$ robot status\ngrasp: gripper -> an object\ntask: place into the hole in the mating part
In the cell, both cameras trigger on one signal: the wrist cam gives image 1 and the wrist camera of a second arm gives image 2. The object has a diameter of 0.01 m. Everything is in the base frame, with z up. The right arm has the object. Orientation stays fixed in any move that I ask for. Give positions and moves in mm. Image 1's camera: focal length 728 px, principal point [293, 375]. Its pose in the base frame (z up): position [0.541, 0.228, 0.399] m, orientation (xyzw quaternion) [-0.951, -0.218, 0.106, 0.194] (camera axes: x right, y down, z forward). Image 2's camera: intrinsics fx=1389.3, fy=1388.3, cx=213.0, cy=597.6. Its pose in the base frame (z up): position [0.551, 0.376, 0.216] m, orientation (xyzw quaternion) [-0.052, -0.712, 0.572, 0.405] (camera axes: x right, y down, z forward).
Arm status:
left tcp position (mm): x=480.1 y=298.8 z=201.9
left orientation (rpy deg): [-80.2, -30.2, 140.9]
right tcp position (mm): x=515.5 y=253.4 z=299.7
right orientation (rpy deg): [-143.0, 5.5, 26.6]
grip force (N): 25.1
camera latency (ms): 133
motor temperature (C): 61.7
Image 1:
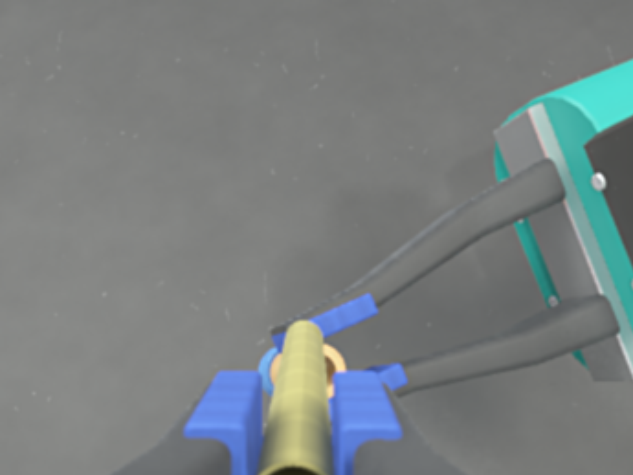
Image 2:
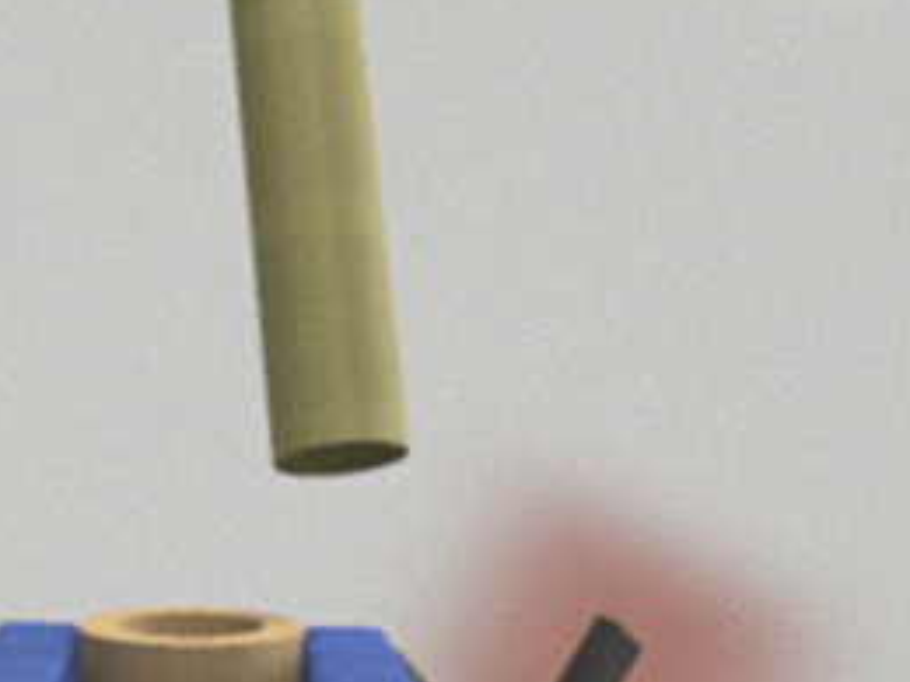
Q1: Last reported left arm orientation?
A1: [-80.2, -30.2, 140.9]
